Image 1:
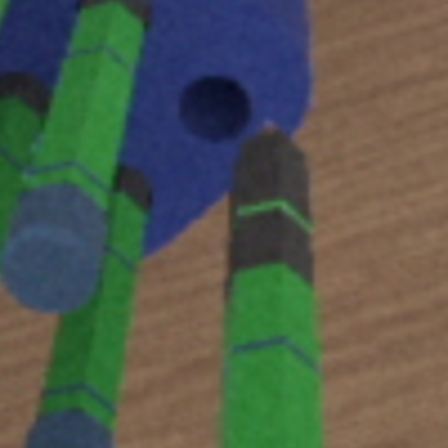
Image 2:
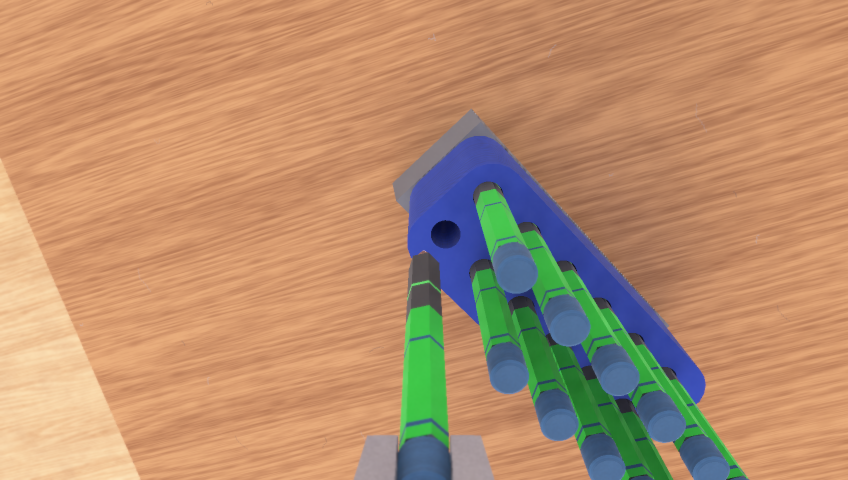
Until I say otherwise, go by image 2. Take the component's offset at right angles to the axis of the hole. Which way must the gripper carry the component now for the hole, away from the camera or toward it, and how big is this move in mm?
Toward the camera, 2 mm.

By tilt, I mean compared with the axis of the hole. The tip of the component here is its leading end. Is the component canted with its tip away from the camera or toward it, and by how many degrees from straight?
Tip toward the camera, 2°

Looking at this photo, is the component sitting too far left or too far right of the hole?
It's sitting too far left.
